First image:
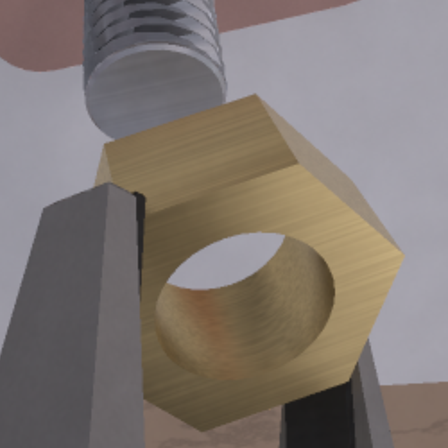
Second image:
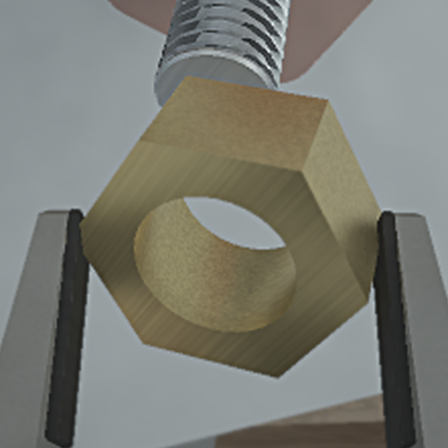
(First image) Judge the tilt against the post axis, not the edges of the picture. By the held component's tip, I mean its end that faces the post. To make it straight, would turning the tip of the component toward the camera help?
Yes

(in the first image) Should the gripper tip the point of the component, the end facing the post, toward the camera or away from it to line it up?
Toward the camera

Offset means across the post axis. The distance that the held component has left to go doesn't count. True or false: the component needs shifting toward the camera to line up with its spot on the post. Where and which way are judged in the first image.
True

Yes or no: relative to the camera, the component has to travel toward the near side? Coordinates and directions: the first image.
Yes

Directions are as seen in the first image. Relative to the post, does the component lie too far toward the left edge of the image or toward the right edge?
It lies too far toward the right edge.

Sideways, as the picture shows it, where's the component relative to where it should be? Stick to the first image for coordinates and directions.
Too far right

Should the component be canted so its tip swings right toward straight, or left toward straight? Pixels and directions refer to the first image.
Right
